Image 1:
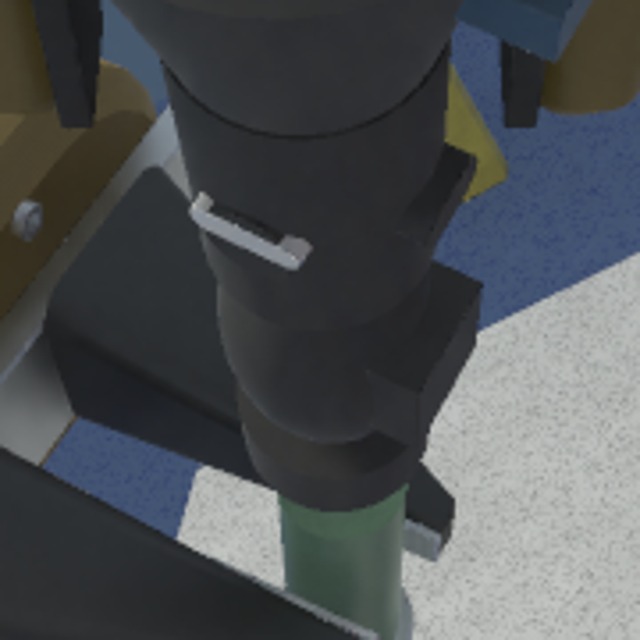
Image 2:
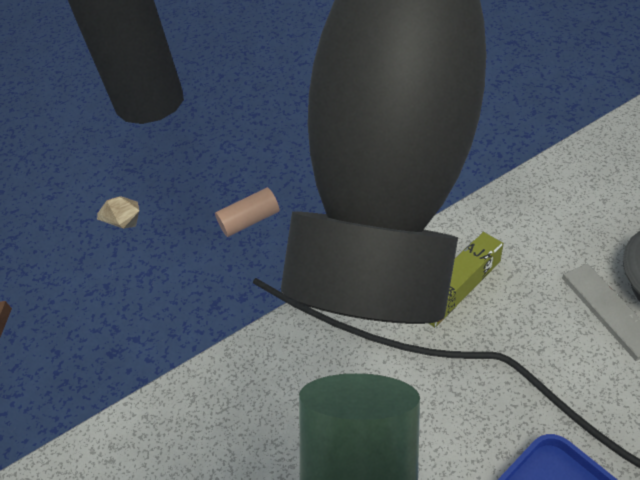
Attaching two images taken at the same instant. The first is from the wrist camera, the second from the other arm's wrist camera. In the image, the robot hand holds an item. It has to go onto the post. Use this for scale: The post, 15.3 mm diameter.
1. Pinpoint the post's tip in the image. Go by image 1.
(341, 482)

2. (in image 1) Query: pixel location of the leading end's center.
(337, 426)

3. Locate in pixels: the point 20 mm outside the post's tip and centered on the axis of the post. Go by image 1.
(340, 384)

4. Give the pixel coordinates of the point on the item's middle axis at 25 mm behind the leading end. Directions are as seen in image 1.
(328, 319)

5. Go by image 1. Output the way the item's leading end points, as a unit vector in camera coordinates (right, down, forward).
[0.02, 0.28, 0.96]

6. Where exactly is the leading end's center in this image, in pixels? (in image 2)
(361, 303)

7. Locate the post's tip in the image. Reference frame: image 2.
(359, 394)

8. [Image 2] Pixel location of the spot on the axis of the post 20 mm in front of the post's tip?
(360, 238)

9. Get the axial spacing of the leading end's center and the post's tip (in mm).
12.0

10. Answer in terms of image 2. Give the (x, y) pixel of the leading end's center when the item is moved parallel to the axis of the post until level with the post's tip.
(361, 395)

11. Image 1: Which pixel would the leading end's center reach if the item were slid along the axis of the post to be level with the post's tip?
(338, 482)

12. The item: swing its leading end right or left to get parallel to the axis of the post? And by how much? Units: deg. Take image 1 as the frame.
1.5° left

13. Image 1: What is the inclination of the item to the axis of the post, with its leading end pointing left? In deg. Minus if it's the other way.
-1.5

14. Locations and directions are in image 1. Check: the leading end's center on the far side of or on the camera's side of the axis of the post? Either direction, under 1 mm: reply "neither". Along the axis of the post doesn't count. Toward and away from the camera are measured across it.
neither

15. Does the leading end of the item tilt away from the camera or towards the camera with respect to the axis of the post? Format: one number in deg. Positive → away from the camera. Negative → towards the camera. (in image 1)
9.1

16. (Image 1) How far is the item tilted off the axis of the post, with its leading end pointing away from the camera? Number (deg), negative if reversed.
9.1

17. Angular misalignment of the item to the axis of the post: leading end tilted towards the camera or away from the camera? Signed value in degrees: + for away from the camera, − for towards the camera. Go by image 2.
-3.8

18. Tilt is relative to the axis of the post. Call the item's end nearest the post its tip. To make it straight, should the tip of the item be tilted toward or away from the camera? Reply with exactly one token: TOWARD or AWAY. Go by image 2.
AWAY
